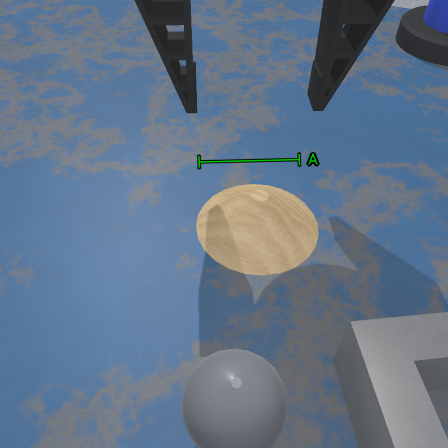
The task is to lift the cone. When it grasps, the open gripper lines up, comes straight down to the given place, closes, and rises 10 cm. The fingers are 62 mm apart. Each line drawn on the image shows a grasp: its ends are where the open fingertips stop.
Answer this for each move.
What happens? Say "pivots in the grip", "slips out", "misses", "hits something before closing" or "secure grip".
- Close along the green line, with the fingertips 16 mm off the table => misses
